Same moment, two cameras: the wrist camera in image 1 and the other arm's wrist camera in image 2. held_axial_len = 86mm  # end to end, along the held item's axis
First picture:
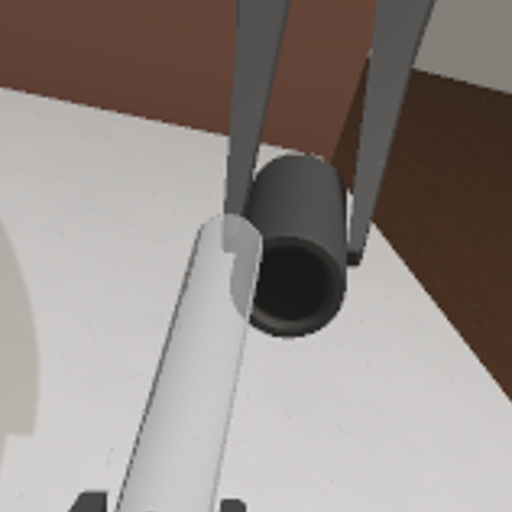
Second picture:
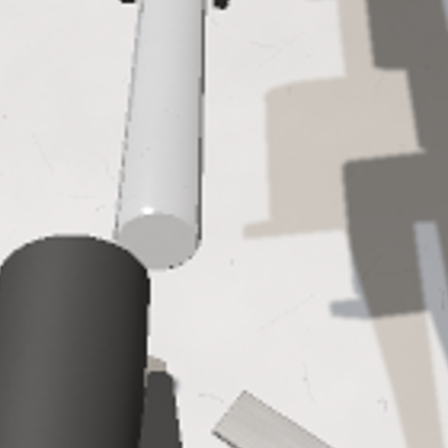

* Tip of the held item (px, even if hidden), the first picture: (229, 241)
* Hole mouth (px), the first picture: (287, 287)
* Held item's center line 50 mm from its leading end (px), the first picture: (184, 429)
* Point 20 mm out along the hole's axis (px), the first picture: (281, 344)
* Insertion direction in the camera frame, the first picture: [-0.02, -0.31, 0.95]
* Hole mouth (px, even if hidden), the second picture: (74, 282)
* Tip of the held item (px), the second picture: (157, 242)
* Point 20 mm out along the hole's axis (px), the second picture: (87, 172)
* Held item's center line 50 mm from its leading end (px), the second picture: (171, 28)
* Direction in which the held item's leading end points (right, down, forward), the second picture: [0.05, 0.52, -0.85]
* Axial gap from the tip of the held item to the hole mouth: 0.7 mm
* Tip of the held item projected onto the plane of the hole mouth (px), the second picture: (157, 246)
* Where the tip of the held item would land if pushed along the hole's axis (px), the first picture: (230, 239)
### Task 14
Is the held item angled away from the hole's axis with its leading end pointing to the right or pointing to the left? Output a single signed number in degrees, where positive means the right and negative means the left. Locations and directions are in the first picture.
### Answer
0
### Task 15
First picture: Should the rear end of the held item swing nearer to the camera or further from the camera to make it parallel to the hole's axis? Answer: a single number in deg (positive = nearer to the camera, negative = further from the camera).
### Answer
6
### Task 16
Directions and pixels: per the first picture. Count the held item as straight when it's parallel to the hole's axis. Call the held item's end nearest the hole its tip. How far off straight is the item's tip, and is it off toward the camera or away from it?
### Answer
6°, toward the camera
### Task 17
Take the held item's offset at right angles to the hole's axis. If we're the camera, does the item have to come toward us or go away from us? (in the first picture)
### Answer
away from us
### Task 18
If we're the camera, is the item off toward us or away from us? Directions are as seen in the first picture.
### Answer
toward us
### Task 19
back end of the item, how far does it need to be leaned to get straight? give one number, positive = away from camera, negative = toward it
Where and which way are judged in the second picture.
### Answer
-6°
